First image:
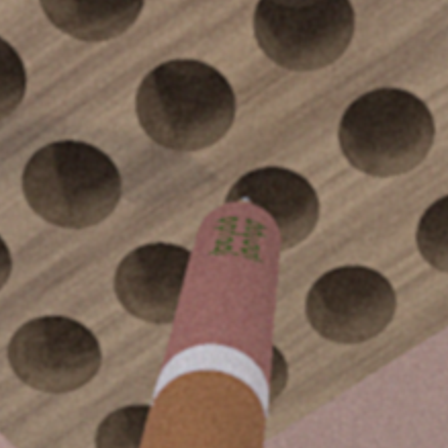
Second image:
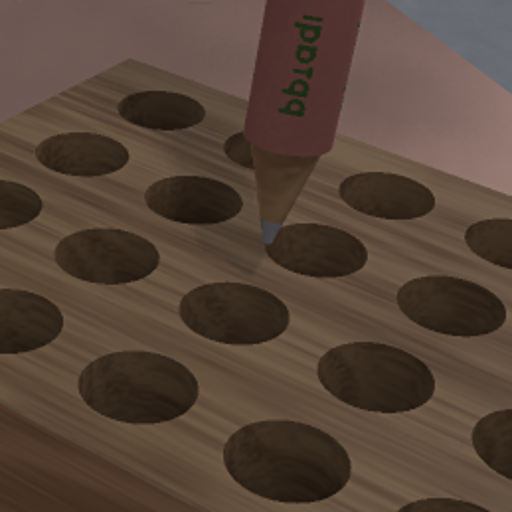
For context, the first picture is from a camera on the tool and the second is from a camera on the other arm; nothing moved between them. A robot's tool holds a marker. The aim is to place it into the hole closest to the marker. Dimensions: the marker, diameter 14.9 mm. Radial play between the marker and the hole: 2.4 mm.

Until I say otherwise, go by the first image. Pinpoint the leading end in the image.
(245, 201)
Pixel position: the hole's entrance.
(271, 209)
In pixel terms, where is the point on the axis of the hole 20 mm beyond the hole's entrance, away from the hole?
(273, 258)
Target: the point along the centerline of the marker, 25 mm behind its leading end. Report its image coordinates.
(236, 257)
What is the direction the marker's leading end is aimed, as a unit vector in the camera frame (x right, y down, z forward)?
[-0.02, -0.30, 0.95]
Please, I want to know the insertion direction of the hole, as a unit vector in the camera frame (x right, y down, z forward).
[-0.08, -0.37, 0.92]
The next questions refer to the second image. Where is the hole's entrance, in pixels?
(234, 312)
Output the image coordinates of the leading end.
(267, 242)
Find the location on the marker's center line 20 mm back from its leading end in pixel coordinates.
(289, 129)
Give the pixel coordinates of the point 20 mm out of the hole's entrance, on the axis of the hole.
(248, 209)
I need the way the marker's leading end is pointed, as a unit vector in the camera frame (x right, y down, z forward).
[-0.10, 0.77, 0.63]
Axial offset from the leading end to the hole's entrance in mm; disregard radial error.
10.2 mm
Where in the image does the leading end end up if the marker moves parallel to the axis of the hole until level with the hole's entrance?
(259, 292)
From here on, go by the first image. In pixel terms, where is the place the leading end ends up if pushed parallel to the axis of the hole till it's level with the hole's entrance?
(245, 179)
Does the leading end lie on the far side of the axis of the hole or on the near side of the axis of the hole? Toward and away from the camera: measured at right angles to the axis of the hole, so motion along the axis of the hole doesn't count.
near side
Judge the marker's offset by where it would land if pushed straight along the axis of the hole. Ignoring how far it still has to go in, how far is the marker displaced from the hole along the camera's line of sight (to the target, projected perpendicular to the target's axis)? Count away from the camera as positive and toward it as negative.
-7.0 mm
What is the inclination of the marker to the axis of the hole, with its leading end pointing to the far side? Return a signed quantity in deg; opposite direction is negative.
+4
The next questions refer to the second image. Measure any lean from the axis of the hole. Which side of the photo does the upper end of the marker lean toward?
The right.
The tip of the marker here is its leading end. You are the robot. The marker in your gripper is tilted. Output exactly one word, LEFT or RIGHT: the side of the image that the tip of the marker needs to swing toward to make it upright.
RIGHT
